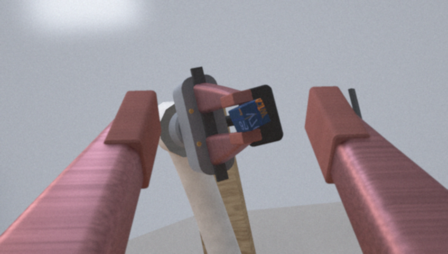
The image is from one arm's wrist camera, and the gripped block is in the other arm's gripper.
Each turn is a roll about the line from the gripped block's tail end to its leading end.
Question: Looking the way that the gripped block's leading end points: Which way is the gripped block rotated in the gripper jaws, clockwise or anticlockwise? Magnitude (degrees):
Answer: clockwise, 11°
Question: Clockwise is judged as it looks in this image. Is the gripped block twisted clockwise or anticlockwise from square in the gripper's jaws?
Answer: anticlockwise
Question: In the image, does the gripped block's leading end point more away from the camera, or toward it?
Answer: toward
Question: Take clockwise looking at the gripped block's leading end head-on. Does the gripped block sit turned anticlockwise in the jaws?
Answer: yes
